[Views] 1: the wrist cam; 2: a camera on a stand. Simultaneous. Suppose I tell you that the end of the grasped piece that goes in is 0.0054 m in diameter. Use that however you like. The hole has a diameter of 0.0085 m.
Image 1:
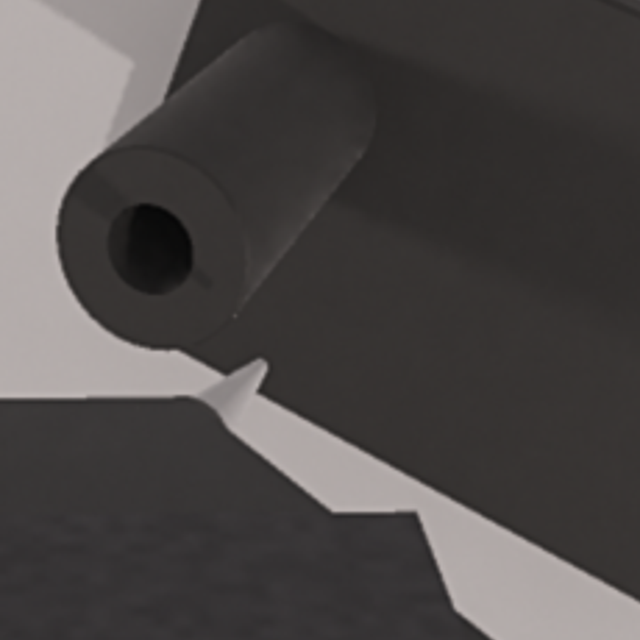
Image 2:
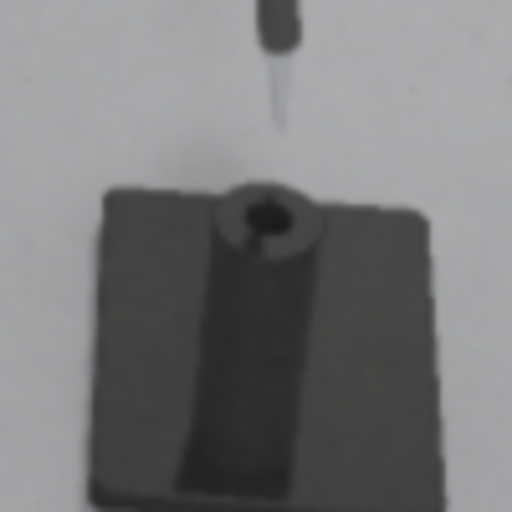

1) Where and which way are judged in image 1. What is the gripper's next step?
Swing the grasped piece's back end 6° toward the bottom of the picture, pivoting on its leading end. Move the grasped piece 13 mm to the left and 6 mm toward the top of the picture. Then push it straight in.
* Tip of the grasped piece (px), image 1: x=261, y=365
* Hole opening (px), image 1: x=150, y=249
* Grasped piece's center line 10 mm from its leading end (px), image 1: x=228, y=400
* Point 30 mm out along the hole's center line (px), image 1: x=23, y=377
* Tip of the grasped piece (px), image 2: x=280, y=133
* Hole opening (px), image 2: x=268, y=218
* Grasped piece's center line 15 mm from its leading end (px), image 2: x=279, y=67
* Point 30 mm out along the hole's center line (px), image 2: x=285, y=82
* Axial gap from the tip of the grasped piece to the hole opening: 7 mm
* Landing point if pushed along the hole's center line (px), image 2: x=277, y=163
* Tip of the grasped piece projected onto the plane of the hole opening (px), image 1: x=281, y=336
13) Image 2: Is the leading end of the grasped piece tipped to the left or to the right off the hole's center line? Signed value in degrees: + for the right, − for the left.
6
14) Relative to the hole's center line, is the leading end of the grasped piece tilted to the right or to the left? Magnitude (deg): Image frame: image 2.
Right, 6°
